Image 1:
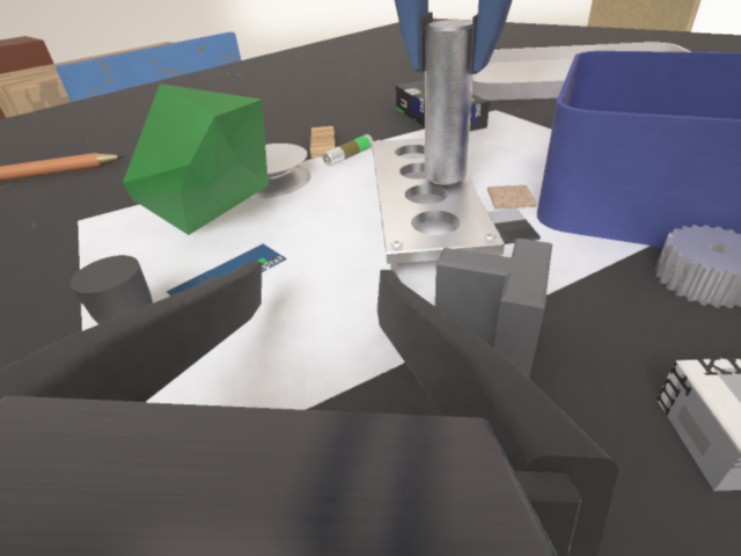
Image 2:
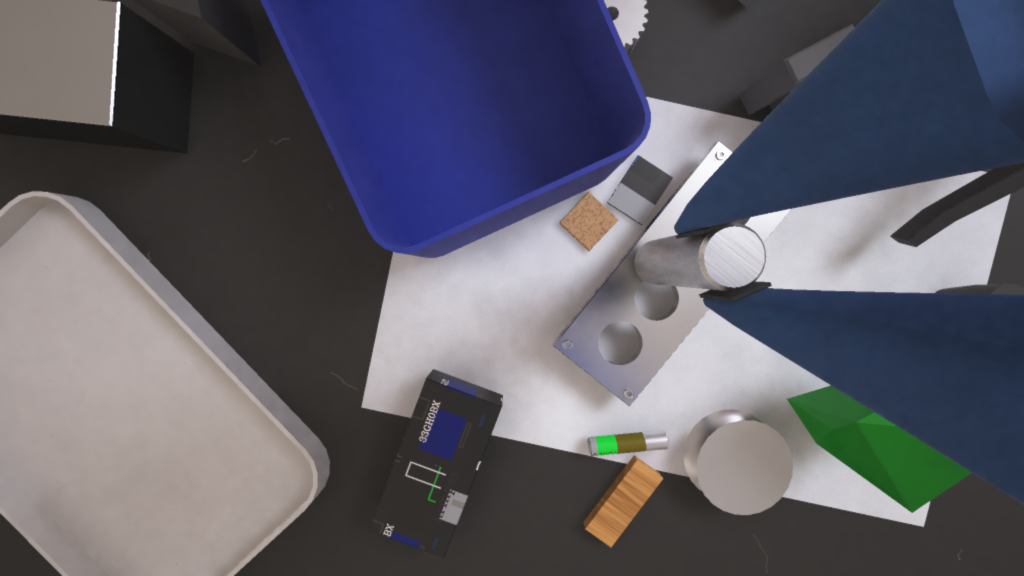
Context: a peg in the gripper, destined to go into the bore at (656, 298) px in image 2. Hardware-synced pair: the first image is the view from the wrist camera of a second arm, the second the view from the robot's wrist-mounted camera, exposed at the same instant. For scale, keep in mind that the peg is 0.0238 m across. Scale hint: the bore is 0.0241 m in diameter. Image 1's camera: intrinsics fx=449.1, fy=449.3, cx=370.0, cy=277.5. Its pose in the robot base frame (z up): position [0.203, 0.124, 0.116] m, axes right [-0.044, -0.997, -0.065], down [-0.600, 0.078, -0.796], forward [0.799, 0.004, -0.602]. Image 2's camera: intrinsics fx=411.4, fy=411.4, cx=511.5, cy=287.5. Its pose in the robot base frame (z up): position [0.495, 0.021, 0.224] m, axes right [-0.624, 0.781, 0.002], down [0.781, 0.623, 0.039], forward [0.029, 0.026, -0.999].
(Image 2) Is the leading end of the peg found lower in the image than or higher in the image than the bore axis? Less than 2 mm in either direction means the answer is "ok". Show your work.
Tip at x=655, y=262, bore at x=656, y=298
Gap along the axis ≈ 1.5 mm
Pushed straight in, it lands at x=654, y=262
Its miss has a component of 36.0 px up in the image
Scale that way ≈ 1.86 px/mm
Offset = 36.0 / 1.86 = 19.4 mm
=> Higher
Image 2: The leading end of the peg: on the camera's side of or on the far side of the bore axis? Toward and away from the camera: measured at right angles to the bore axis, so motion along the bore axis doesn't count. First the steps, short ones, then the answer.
Image 2: tip at x=655, y=262, bore at x=656, y=298
Image 1: tip at x=445, y=176, bore at x=419, y=170
Let g be the gap along the axis, d the offset away from image 2's camera, and s the offset downward in image 2
s ≈ -19.4 mm
In image 2 it looks -4.0 mm out along the axis: 0.34 g + 0.93 d + 0.11 s = -4.0
In image 1 it looks -3.8 mm out along the axis: 0.91 g - 0.27 d + 0.3 s = -3.8
Solving: g = 1.5 mm, d = -2.5 mm
=> Camera's side
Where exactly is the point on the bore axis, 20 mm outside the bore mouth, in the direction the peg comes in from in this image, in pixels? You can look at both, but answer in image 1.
x=419, y=138
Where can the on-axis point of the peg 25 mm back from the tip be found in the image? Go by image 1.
x=446, y=133
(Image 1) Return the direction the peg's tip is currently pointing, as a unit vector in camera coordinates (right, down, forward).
[0.06, 0.80, 0.60]
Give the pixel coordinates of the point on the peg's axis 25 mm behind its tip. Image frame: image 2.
x=674, y=261
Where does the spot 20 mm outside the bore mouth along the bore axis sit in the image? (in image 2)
x=671, y=301
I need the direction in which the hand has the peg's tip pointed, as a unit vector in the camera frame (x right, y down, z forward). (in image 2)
[0.00, -0.04, 1.00]
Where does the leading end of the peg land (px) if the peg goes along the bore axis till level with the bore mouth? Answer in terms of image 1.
x=445, y=179
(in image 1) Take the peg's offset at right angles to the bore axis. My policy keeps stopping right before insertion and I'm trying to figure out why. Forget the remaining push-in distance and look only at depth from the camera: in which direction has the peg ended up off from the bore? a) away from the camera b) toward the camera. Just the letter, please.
b
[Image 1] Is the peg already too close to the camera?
Yes
